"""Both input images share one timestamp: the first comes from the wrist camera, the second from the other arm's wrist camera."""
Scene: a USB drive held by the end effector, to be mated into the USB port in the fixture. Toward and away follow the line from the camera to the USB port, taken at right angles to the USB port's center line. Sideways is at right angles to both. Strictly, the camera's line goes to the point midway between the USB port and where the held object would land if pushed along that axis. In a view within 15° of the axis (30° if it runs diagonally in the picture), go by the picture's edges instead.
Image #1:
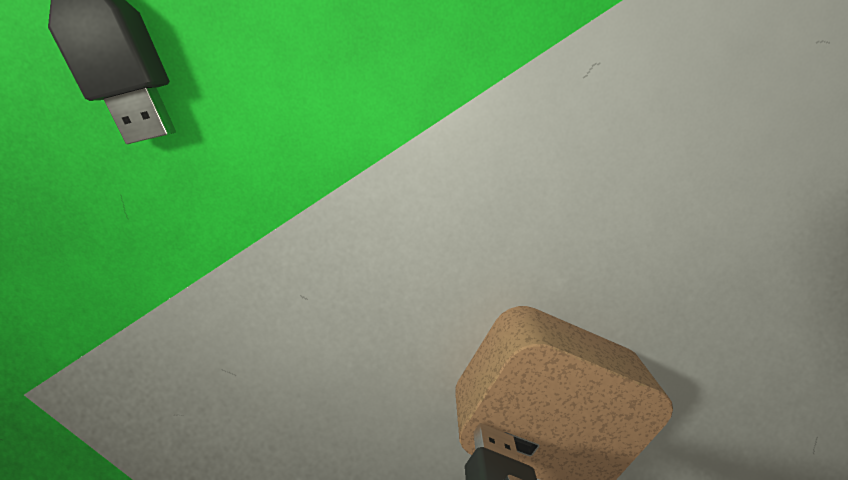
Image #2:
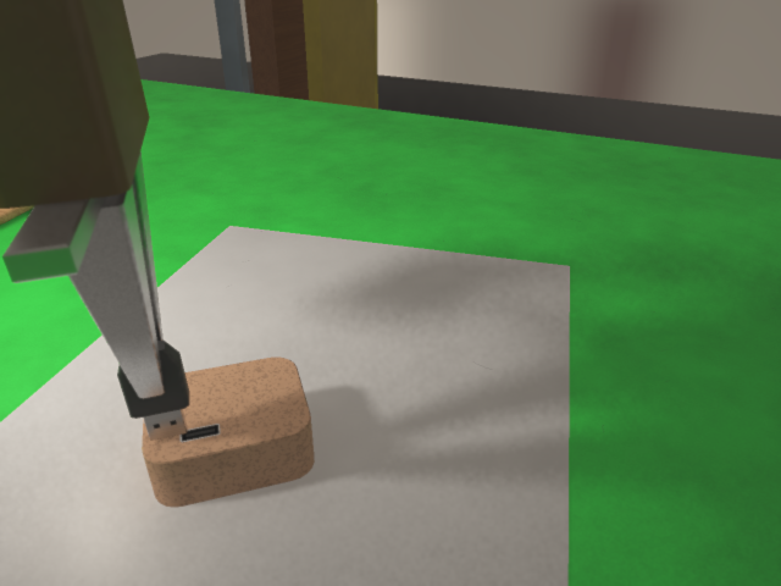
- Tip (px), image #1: (493, 434)
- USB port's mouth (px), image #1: (517, 444)
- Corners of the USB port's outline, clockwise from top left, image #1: (504, 432), (538, 445), (530, 455), (497, 443)
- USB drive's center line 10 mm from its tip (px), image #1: (498, 461)
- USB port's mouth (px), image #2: (200, 432)
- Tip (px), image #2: (168, 433)
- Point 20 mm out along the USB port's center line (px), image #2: (190, 387)
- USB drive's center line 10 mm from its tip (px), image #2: (162, 410)
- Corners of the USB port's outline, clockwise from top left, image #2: (181, 431), (218, 424), (219, 433), (181, 441)
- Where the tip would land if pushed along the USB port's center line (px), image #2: (169, 435)
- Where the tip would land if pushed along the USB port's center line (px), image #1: (492, 430)
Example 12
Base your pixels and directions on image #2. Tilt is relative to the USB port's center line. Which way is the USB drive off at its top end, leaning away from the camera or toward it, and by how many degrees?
Away from the camera, 3°
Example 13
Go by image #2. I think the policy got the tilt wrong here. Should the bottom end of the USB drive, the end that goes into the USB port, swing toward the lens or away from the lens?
away
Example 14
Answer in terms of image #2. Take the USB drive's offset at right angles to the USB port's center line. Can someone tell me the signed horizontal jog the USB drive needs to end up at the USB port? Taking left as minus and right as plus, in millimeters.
+9.7 mm
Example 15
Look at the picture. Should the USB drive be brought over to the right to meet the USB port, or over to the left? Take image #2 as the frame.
right
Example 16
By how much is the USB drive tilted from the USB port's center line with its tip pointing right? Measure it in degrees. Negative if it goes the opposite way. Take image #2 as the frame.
1
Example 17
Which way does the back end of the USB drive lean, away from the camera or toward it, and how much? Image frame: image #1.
Toward the camera, 3 degrees.
